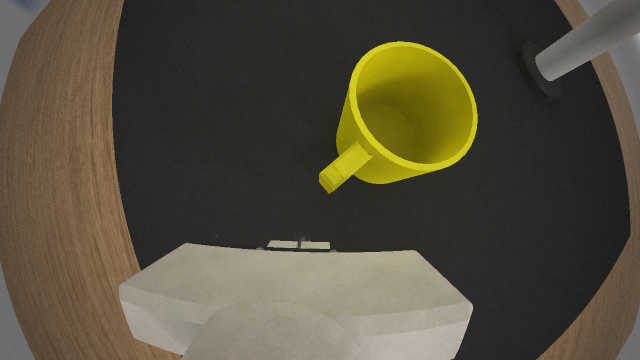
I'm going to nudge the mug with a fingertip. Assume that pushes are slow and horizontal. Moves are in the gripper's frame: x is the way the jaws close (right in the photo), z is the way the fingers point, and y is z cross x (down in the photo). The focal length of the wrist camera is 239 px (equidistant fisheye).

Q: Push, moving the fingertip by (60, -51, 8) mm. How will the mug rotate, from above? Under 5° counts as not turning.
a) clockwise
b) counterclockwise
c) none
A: b
